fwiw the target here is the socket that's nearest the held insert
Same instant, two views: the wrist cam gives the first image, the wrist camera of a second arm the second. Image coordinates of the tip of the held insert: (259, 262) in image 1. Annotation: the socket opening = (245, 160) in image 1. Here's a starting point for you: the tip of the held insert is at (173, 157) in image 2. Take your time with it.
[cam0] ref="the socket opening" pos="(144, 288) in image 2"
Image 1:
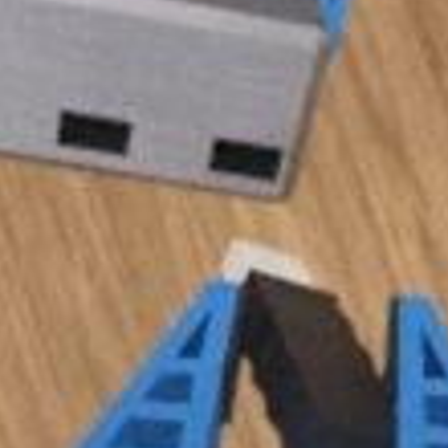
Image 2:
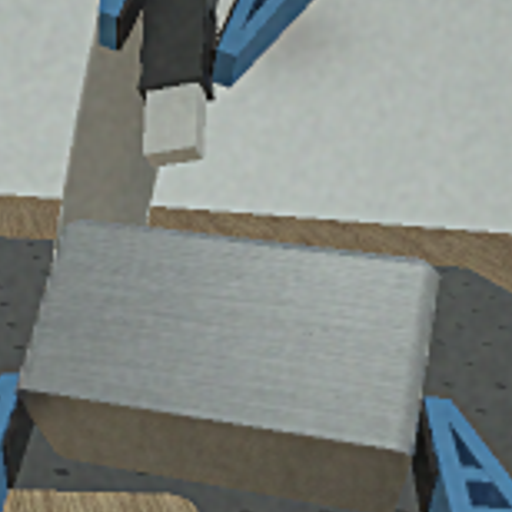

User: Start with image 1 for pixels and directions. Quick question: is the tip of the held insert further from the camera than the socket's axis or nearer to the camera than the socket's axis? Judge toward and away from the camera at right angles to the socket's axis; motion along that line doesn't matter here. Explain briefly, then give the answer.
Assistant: Image 1: leading end at (259, 262), socket at (245, 160)
Image 2: leading end at (173, 157), socket at (144, 288)
Let g be the gap along the axis, d the offset away from image 1's camera, and s the offset to the right in image 1
s ≈ 0.9 mm
In image 1 it looks 13.7 mm out along the axis: 0.44 g + 0.9 d - 0.01 s = 13.7
In image 2 it looks 23.2 mm out along the axis: 0.89 g - 0.45 d + 0.01 s = 23.2
Solving: g = 27.1 mm, d = 2.0 mm
Answer: further
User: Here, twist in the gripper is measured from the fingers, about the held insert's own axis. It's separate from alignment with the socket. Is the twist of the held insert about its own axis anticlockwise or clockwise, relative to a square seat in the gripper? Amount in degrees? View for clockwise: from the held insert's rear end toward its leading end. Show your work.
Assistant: Across its leading end, its midline runs from (253, 276) to (266, 248)
Square in the fingers, that would run from (259, 277) to (260, 247)
So it's rolled about 22° clockwise
Answer: 22 degrees clockwise
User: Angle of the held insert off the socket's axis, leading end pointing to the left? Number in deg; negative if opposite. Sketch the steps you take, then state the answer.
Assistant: Leading end at (259, 262)
30 mm back along its center line: (318, 380)
If it were straight, that would be at (271, 399)
The difference has a component of 48.2 px to the right
At about 8.91 px/mm, that's 48.2 / 8.91 = 5.4 mm
Its rear end leans asin(5.4 / 30) = 10° that way, so its leading end points to the left
Answer: 10
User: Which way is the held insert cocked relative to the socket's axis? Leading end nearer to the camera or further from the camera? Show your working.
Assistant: Leading end at (259, 262)
30 mm back along its center line: (318, 380)
If it were straight, that would be at (271, 399)
The difference has a component of 12.2 px nearer to the camera
At about 7.08 px/mm, that's 12.2 / 7.08 = 1.7 mm
Its rear end leans asin(1.7 / 30) = 3° that way, so its leading end points further from the camera
Answer: further
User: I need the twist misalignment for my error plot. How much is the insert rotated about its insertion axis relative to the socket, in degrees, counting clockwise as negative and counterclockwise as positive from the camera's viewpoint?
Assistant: -12°
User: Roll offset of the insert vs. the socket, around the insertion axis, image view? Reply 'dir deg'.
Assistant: cw 12
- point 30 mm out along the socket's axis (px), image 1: (253, 261)
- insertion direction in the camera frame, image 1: [-0.02, -0.56, 0.83]
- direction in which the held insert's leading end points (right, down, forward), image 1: [-0.19, -0.49, 0.85]
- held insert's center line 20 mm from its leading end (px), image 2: (178, 57)
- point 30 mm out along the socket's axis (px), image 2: (183, 137)
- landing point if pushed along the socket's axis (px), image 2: (137, 293)
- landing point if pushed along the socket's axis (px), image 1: (252, 171)
